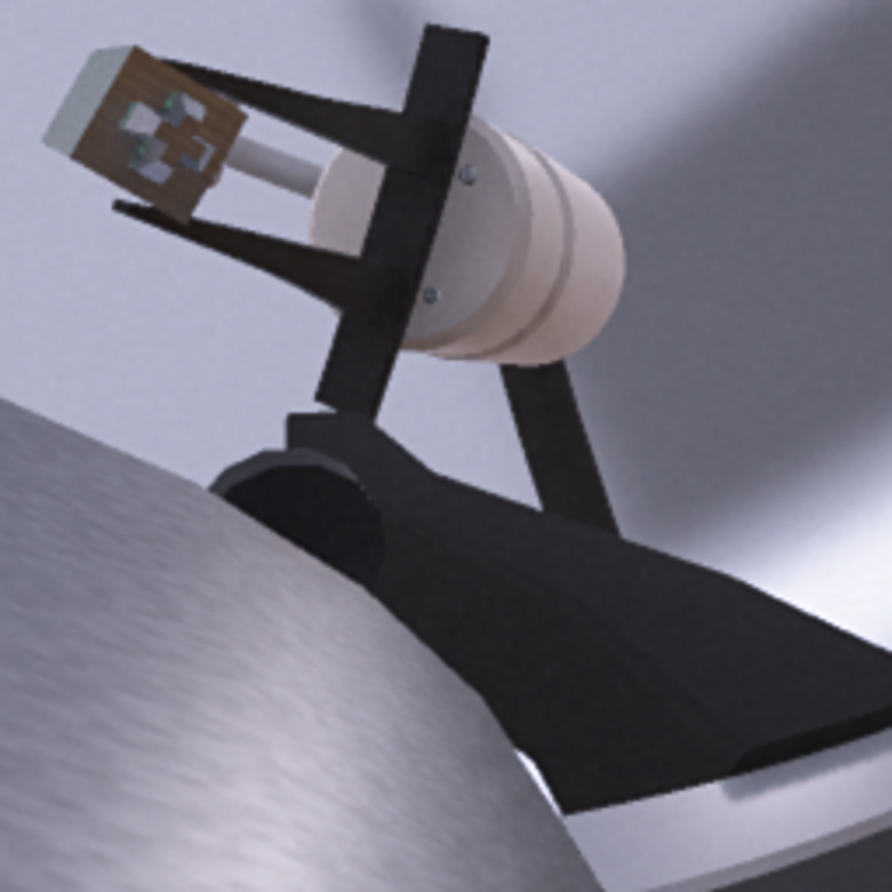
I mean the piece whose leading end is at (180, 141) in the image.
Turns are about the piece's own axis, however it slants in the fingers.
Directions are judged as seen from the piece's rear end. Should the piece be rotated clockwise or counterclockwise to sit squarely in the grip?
Clockwise
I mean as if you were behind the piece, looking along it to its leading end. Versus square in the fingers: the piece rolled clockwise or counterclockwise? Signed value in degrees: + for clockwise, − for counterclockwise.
-14
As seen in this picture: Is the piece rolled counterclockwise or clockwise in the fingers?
Clockwise
